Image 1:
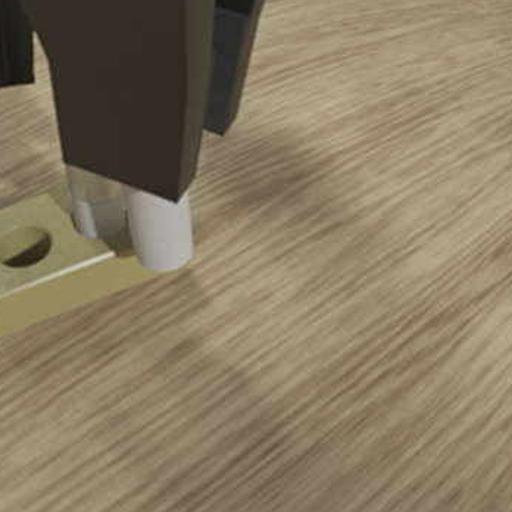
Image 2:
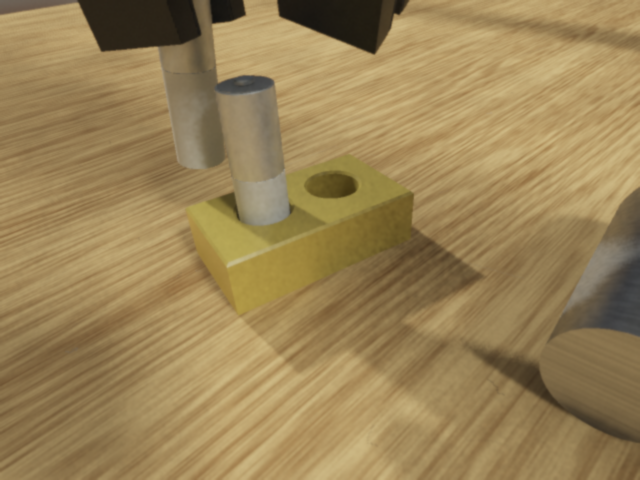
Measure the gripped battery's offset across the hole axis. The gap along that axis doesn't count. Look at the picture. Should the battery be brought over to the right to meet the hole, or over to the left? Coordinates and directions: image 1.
left
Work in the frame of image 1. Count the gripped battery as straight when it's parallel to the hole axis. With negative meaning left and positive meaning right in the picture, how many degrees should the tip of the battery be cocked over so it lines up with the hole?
-4.9°
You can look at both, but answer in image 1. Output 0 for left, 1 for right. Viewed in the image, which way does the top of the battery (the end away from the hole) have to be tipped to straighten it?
1
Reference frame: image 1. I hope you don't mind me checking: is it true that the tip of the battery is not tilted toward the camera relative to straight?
No
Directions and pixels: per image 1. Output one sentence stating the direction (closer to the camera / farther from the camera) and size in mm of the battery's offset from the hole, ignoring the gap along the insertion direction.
The battery is 17.5 mm closer to the camera.
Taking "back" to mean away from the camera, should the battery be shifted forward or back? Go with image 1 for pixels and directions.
back
